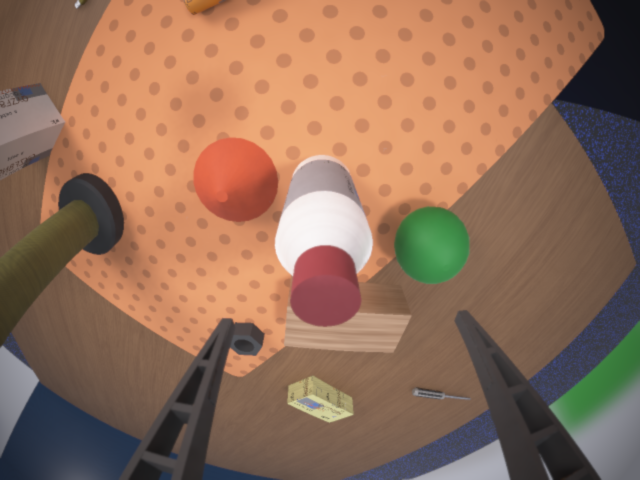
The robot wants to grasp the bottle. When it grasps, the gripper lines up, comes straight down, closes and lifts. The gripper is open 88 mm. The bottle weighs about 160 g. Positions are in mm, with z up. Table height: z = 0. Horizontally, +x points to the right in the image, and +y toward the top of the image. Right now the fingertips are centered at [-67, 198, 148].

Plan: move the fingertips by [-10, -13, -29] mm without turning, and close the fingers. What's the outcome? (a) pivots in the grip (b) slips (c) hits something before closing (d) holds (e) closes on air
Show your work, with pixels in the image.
Open fingertips: [233, 297] and [410, 294]
Their height above the table: 119 mm
Way in: clear.
The fingers overlap it by 20 mm from their tips.
They meet a corner or a slope.
That's too steep for friction to hold.
Answer: b
